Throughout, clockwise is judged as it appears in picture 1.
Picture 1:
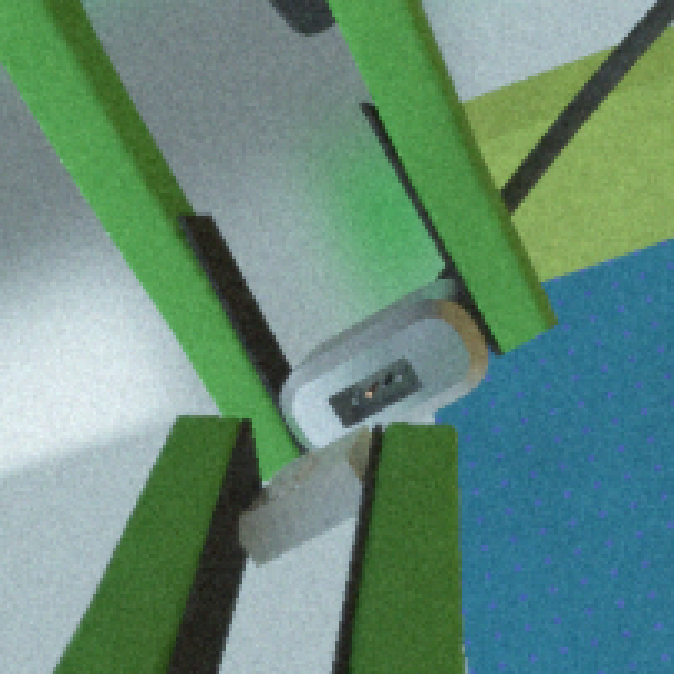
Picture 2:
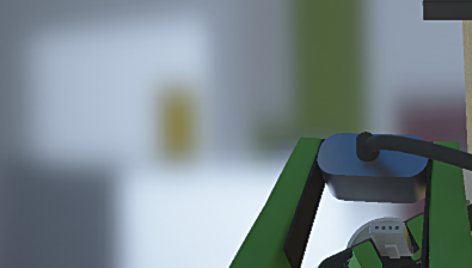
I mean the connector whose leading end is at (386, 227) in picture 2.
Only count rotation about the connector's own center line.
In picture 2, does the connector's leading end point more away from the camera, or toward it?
toward
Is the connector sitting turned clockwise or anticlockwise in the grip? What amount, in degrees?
31 degrees anticlockwise
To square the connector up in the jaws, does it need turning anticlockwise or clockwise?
clockwise
